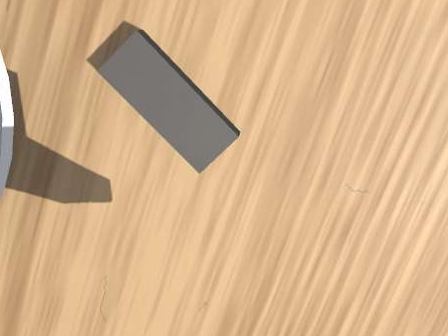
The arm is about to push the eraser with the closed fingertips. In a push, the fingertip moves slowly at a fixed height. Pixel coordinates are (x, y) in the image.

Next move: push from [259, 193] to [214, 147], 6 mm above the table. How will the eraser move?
It slides along with almost no turn.
